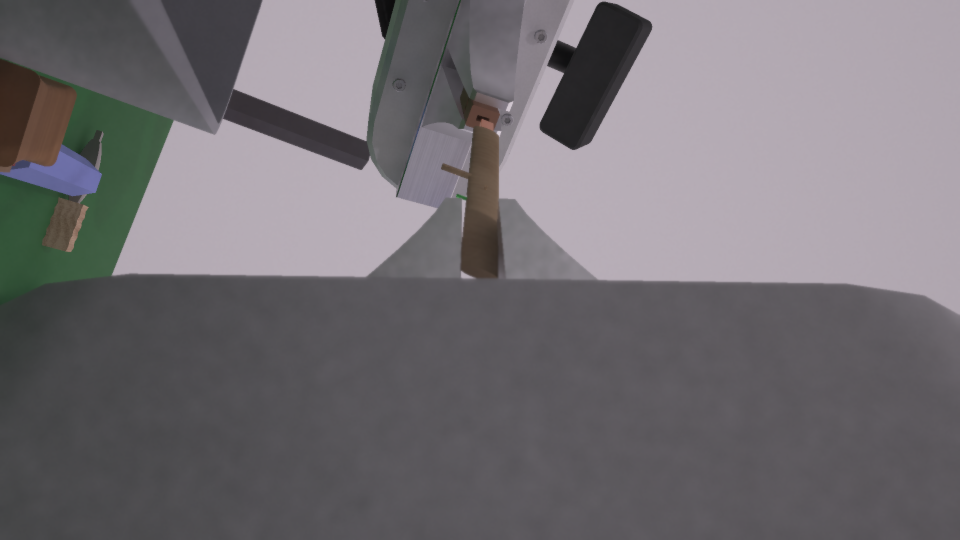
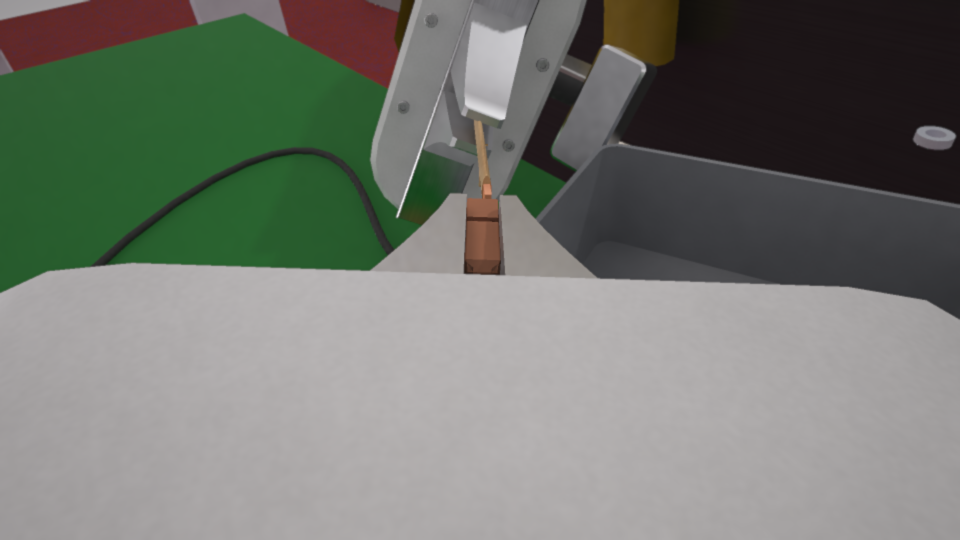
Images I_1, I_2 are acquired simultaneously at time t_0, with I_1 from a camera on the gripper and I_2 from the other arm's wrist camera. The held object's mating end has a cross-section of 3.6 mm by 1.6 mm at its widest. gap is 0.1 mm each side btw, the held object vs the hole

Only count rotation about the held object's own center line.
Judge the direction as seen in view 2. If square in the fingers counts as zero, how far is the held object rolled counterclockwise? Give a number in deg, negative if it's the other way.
20.2

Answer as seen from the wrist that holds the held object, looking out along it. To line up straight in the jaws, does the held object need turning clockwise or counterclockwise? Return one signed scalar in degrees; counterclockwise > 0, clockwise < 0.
20.2

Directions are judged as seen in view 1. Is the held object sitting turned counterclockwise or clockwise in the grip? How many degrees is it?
clockwise, 20.2 degrees

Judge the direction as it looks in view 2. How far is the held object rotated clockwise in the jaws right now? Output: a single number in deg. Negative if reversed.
-20.2

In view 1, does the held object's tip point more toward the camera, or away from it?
away
